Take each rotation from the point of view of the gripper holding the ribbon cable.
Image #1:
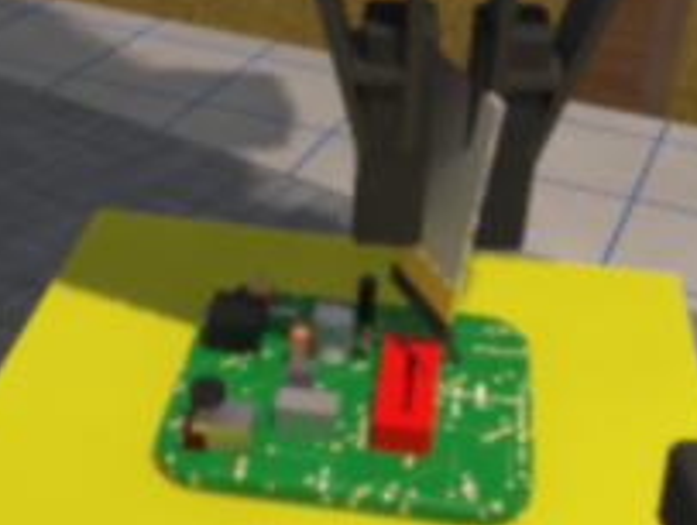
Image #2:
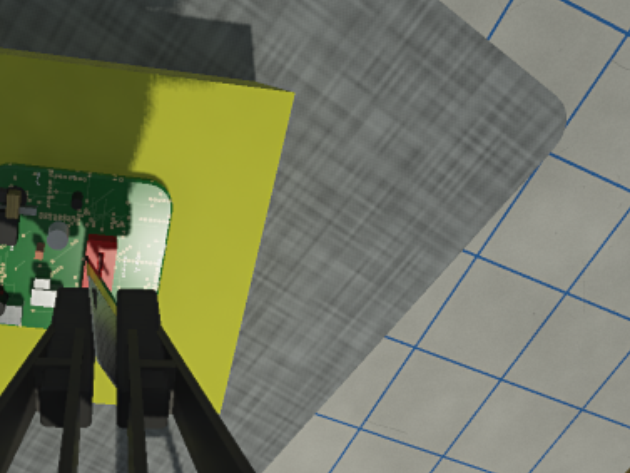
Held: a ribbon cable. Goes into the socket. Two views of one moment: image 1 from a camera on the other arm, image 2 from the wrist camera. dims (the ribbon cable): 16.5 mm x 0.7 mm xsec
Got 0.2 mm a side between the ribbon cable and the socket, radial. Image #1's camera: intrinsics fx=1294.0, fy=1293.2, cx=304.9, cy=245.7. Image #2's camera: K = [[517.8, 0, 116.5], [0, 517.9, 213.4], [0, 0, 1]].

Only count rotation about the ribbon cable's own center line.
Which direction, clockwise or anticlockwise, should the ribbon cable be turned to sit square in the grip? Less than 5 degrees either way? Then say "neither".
clockwise
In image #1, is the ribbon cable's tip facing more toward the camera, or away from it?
away
